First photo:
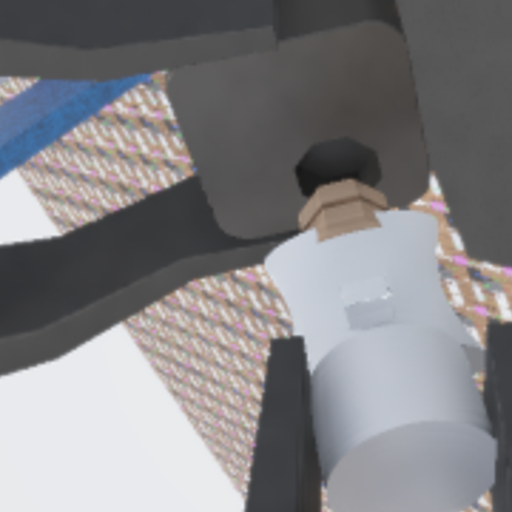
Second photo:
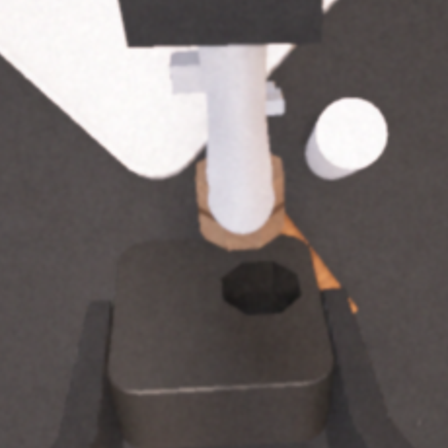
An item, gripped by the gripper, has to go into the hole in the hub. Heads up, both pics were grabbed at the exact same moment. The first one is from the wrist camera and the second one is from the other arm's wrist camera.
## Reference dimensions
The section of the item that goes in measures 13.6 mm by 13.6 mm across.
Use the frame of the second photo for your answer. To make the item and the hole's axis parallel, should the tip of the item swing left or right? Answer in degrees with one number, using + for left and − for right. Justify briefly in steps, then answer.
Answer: Tip at (242, 228)
30 mm back along its center line: (233, 52)
If it were straight, that would be at (239, 58)
The difference has a component of 6.2 px left
At about 7.13 px/mm, that's 6.2 / 7.13 = 0.9 mm
Its tail end leans asin(0.9 / 30) = 2° that way, so its tip points right
Answer: +2
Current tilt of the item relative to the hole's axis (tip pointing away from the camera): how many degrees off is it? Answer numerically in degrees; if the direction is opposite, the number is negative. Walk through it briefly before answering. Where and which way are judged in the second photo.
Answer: Tip at (242, 228)
30 mm back along its center line: (233, 52)
If it were straight, that would be at (239, 58)
The difference has a component of 6.9 px farther from the camera
At about 3.06 px/mm, that's 6.9 / 3.06 = 2.3 mm
Its tail end leans asin(2.3 / 30) = 4° that way, so its tip points closer to the camera
Answer: -4
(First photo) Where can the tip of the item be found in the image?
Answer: (342, 212)
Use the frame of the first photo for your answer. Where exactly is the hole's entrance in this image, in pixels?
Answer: (338, 173)
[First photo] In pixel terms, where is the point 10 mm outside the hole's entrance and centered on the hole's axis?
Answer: (344, 211)
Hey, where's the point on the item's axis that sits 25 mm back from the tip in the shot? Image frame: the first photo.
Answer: (372, 323)
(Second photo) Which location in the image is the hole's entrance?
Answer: (260, 286)
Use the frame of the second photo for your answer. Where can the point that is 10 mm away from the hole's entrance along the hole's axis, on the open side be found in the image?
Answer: (261, 244)
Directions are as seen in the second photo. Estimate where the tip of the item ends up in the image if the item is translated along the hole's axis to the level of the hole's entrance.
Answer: (243, 287)
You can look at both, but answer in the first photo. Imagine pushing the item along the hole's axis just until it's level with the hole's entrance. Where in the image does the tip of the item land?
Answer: (334, 158)
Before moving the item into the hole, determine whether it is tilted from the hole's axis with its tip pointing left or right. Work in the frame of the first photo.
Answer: Left
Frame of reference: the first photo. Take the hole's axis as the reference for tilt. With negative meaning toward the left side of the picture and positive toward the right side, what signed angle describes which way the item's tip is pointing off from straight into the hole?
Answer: -4°
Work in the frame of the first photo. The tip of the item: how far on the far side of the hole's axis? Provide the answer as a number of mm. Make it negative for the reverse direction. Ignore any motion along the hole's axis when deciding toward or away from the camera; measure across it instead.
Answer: -3.2
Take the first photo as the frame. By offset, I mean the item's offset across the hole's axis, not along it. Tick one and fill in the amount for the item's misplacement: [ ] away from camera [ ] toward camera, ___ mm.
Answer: Toward camera, 3.2 mm
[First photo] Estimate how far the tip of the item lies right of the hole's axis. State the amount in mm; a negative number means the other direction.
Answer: -0.2
